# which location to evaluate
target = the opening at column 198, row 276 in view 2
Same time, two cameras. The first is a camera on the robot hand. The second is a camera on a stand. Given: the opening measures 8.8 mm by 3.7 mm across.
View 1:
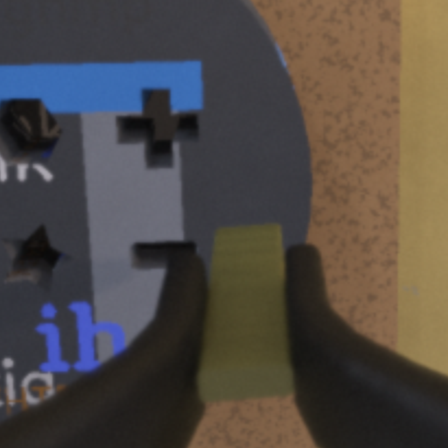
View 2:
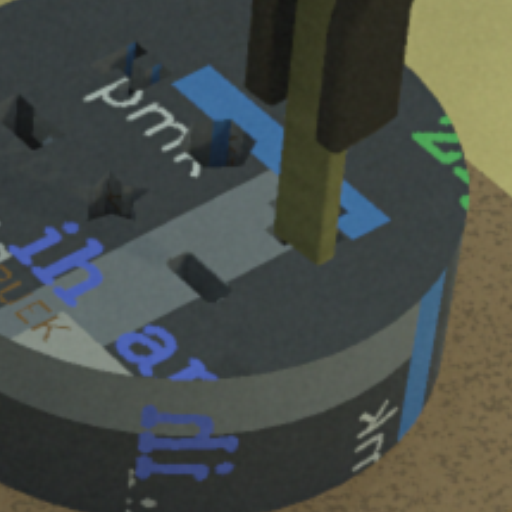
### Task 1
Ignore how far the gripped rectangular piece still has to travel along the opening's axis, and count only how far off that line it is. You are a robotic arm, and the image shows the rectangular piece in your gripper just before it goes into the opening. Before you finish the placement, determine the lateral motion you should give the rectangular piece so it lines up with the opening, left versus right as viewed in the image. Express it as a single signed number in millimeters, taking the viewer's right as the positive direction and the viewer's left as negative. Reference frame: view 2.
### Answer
-11.7 mm

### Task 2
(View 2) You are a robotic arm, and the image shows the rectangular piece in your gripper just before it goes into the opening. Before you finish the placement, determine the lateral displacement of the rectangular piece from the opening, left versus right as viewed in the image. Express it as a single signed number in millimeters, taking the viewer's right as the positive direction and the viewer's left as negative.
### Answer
+11.7 mm

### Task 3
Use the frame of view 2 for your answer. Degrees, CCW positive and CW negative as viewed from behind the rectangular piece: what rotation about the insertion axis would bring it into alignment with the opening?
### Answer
-3°

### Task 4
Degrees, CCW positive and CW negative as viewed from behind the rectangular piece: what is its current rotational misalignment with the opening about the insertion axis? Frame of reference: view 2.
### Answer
3°

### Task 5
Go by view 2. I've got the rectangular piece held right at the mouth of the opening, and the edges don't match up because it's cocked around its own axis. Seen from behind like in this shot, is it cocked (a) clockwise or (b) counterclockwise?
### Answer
b

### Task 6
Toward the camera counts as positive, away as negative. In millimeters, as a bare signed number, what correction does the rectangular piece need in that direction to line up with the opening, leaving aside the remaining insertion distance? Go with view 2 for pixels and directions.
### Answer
-4.0

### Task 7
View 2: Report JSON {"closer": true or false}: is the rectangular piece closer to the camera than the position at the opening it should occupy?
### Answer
{"closer": true}

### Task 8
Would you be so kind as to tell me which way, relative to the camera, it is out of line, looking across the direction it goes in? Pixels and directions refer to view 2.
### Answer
Toward the camera
